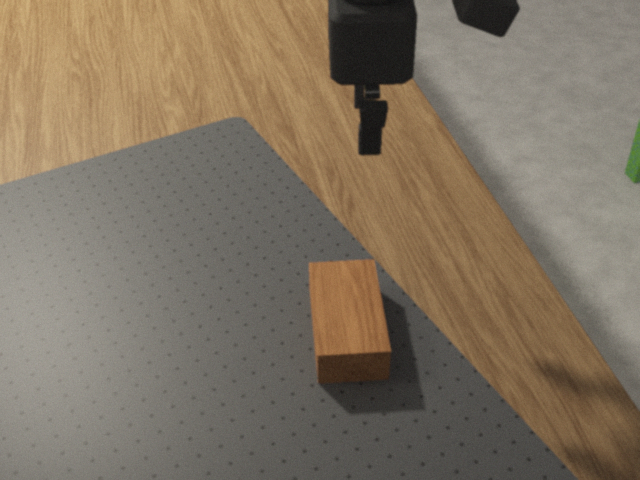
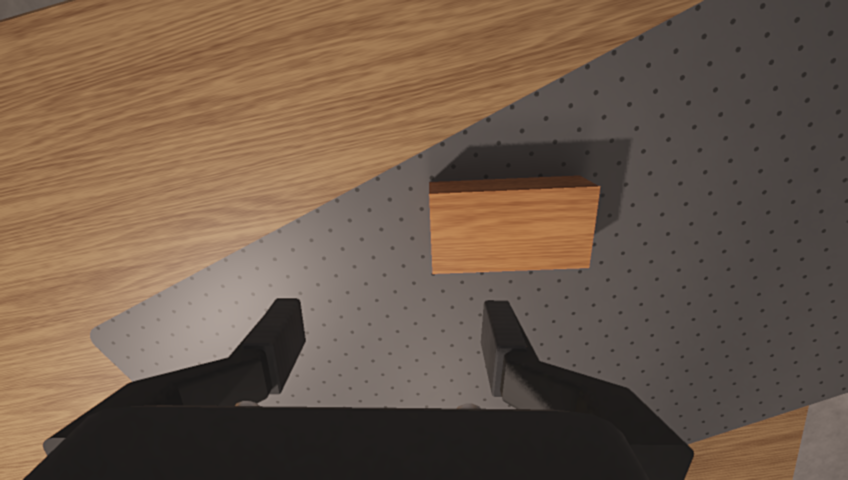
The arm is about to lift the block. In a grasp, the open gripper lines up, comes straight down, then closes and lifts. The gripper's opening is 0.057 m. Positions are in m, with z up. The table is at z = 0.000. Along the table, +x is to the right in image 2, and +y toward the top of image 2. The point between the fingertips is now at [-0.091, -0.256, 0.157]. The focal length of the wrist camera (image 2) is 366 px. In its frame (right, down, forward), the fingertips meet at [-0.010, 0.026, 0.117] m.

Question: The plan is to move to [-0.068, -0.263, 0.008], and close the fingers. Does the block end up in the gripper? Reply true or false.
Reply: false
